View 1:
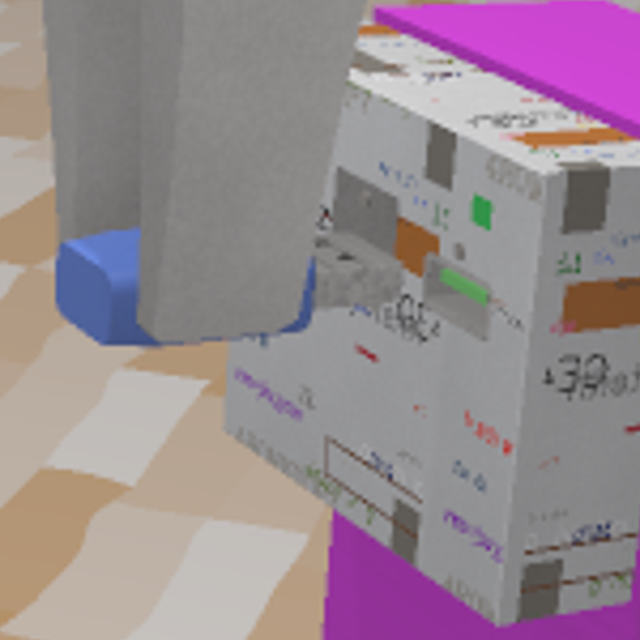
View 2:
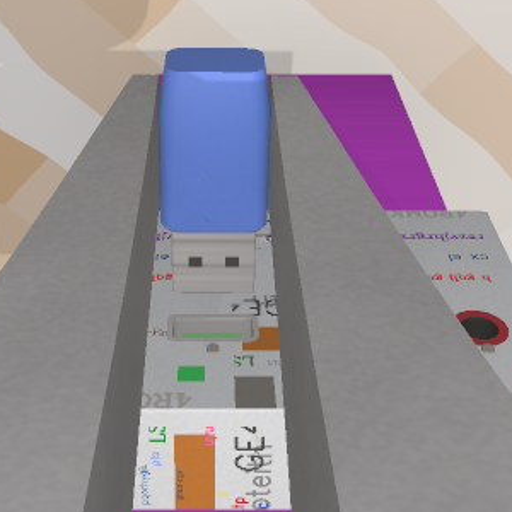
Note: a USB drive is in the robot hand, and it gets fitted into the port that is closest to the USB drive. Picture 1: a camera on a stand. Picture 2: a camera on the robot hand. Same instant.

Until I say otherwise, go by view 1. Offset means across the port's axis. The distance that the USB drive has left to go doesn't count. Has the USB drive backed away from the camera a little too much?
No

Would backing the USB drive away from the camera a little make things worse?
No

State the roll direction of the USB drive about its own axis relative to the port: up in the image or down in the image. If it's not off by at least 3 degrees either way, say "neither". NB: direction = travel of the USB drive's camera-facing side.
neither
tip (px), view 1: (375, 265)
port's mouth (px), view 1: (456, 295)
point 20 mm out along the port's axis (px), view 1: (306, 311)
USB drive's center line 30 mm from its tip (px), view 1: (134, 288)
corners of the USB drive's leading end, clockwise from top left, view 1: (349, 230), (405, 263), (401, 301), (346, 268)
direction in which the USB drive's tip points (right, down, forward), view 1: [0.82, -0.16, 0.54]
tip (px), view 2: (213, 285)
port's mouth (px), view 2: (212, 327)
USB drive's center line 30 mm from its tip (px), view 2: (214, 101)
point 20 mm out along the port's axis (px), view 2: (213, 219)
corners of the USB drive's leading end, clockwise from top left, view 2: (173, 276), (253, 276), (254, 294), (172, 294)
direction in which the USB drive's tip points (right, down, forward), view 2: [0.00, 0.88, 0.47]
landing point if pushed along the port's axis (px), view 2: (212, 346)
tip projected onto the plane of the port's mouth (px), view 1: (460, 257)
